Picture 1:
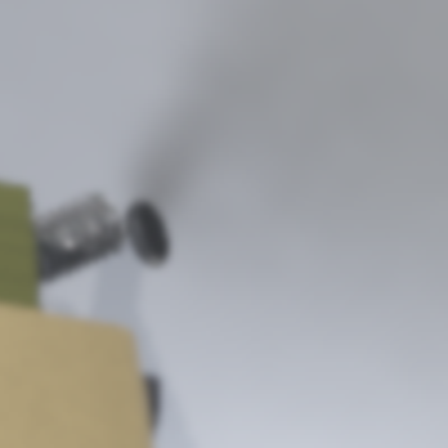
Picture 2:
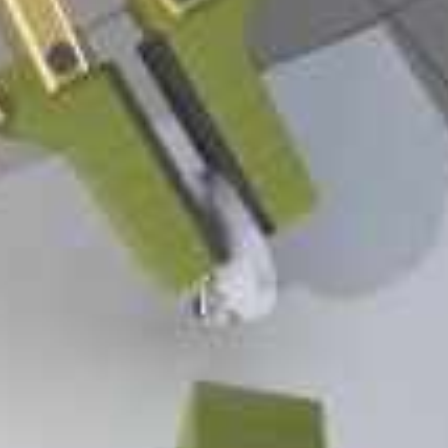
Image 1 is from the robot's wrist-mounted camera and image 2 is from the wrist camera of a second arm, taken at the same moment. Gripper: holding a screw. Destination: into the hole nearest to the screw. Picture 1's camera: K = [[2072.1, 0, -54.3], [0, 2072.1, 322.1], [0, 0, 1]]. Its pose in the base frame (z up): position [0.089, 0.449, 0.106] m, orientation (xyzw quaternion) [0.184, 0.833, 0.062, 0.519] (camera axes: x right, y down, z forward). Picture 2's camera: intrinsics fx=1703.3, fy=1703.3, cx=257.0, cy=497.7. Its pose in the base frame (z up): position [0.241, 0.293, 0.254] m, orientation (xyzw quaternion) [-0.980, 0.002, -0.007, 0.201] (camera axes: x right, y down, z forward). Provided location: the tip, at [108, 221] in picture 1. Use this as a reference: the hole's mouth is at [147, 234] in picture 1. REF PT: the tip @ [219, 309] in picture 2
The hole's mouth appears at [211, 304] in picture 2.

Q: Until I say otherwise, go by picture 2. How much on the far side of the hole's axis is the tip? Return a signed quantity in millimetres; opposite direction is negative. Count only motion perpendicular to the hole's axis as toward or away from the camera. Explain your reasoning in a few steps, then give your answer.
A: Picture 2: tip at [219, 309], hole at [211, 304]
Picture 1: tip at [108, 221], hole at [147, 234]
Let g be the gap along the axis, d the offset away from picture 2's camera, and s the offset to the right in picture 2
s ≈ 1.3 mm
In picture 2 it looks -0.9 mm out along the axis: 0.49 g + 0.87 d = -0.9
In picture 1 it looks 2.8 mm out along the axis: 0.84 g - 0.07 d + 0.54 s = 2.8
Solving: g = 2.3 mm, d = -2.3 mm
Answer: -2.3
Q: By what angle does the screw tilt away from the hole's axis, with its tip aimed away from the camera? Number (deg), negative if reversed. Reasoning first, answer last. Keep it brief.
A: Tip at [219, 309]
20 mm back along its center line: [231, 237]
If it were straight, that would be at [218, 244]
The difference has a component of 7.4 px farther from the camera
At about 5.64 px/mm, that's 7.4 / 5.64 = 1.3 mm
Its tail end leans asin(1.3 / 20) = 4° that way, so its tip points closer to the camera
Answer: -4
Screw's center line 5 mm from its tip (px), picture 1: [60, 242]
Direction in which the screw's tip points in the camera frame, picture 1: [0.85, -0.38, 0.37]
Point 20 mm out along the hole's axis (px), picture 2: [209, 239]
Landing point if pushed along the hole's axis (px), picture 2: [219, 316]
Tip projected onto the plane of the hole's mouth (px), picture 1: [129, 214]
